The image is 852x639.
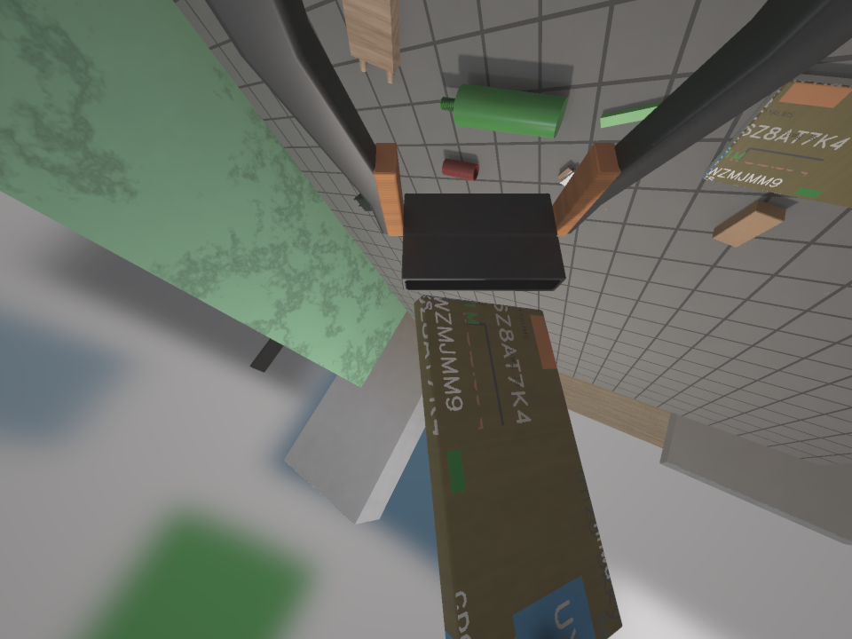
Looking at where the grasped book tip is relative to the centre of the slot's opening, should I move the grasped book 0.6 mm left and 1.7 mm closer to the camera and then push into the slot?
No. Swing the grasped book's tail end 5° left and 2° closer to the camera, pivoting on its tip. Roll it 28° counterclockwise, as seen from its tail end. Then make that move, and slide it straight in.
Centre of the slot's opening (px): (481, 285)
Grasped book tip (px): (484, 306)
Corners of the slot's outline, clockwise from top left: (405, 280), (561, 280), (552, 290), (406, 290)
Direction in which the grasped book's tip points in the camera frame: [-0.10, -0.94, 0.33]
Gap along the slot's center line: 9.3 mm
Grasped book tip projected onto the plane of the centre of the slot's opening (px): (482, 286)
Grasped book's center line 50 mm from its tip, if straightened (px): (493, 428)
